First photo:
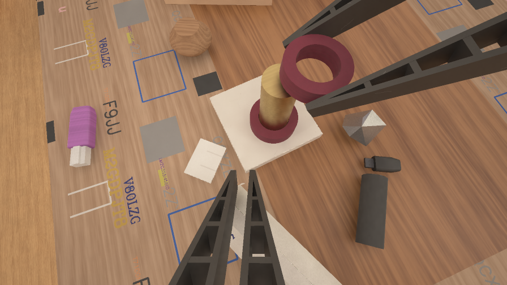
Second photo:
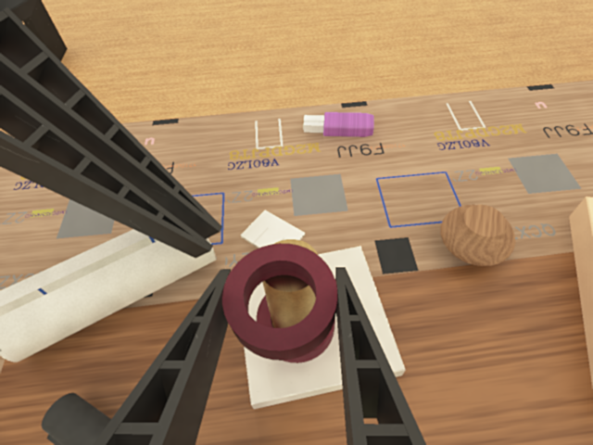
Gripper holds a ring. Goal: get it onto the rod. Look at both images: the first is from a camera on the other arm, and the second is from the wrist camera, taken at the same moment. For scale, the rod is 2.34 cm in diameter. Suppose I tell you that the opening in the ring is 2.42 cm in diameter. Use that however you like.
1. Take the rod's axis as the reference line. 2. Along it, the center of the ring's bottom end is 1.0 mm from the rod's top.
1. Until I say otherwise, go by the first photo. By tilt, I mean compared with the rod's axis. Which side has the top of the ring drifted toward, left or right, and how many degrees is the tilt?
Right, 2°
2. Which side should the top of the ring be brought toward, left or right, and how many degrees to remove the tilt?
Left, 2°
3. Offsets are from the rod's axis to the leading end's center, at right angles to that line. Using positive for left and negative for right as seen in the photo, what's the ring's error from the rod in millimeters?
-15.8 mm
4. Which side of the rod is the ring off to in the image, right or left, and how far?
Right, 15.8 mm
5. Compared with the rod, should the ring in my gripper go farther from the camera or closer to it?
It should go closer to the camera.
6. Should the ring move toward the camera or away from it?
toward
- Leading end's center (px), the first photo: (312,75)
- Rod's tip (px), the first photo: (281,80)
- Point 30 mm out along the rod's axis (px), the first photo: (290,41)
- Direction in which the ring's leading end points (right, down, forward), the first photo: [-0.04, 0.31, 0.95]
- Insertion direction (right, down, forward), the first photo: [0.01, 0.31, 0.95]
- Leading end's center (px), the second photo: (282,305)
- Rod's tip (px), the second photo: (289,264)
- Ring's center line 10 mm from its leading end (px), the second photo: (280,294)
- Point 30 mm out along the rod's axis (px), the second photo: (283,216)
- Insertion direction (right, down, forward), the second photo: [0.05, 0.60, 0.80]
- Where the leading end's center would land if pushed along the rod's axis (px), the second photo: (282,306)
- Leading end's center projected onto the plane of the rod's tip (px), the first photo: (311,76)
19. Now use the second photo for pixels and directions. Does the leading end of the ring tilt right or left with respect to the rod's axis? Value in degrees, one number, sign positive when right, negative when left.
1
